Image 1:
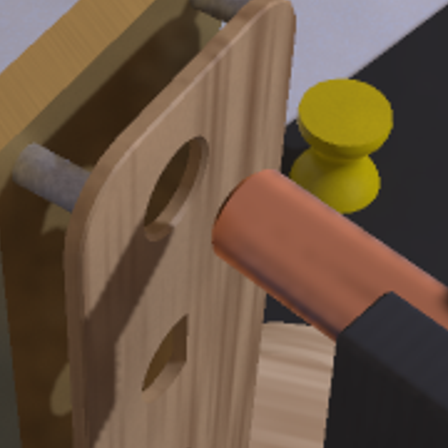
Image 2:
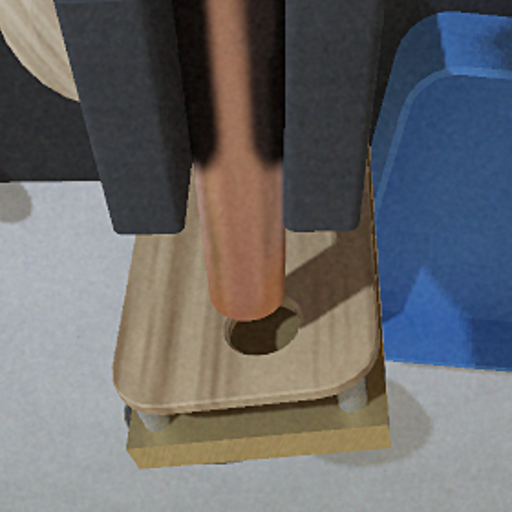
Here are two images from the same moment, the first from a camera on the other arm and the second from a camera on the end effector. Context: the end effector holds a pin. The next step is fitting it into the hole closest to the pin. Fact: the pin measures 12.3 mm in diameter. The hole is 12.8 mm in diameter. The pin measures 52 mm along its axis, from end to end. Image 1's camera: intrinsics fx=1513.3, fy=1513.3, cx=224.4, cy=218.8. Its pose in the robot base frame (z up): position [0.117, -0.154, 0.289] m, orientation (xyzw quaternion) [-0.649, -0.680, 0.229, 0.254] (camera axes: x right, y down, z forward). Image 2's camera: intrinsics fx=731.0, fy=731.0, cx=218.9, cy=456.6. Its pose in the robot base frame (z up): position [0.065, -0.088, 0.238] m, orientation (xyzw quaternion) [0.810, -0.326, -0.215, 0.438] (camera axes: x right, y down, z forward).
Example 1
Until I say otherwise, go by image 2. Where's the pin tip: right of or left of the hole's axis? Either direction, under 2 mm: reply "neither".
neither

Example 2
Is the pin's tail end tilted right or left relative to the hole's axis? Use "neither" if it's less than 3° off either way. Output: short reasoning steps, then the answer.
Leading end at [247, 295]
30 mm back along its center line: [237, 132]
If it were straight, that would be at [194, 132]
The difference has a component of 40.3 px right
At about 7.89 px/mm, that's 40.3 / 7.89 = 5.1 mm
Its tail end leans asin(5.1 / 30) = 10° that way, so its leading end points left
Answer: right

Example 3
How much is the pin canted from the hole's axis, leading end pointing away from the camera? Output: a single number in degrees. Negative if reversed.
5

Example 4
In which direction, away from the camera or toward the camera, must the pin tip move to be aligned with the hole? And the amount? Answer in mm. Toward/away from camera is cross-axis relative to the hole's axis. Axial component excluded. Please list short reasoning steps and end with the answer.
Image 2: leading end at [247, 295], hole at [262, 323]
Image 1: leading end at [242, 209], hole at [176, 189]
Let g be the gap along the axis, d the offset away from image 2's camera, and s the offset to the right in image 2
s ≈ -1.0 mm
In image 2 it looks 5.1 mm out along the axis: 0.69 g + 0.72 d = 5.1
In image 1 it looks 7.9 mm out along the axis: 0.94 g + 0.33 d - 0.13 s = 7.9
Solving: g = 8.7 mm, d = -1.3 mm
Answer: 1.3 mm away
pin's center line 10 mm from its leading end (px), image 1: [305, 254]
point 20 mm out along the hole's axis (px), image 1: [320, 263]
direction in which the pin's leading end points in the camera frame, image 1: [-0.73, -0.52, 0.44]
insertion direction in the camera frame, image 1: [-0.84, -0.44, 0.31]
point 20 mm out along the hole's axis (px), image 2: [235, 235]
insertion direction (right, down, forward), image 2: [0.26, 0.52, 0.81]
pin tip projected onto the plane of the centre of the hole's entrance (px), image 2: [259, 331]
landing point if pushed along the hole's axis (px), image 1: [180, 177]

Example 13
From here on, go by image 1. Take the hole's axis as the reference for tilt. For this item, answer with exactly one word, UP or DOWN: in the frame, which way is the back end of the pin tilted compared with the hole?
DOWN

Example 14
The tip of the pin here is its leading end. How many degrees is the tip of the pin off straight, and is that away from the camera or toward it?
8°, away from the camera

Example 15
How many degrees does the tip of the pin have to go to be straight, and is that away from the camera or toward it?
8°, toward the camera

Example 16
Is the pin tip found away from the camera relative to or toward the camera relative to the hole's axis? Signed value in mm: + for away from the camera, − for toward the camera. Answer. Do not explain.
-0.8

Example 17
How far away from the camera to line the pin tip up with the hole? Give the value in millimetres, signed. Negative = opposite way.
0.8
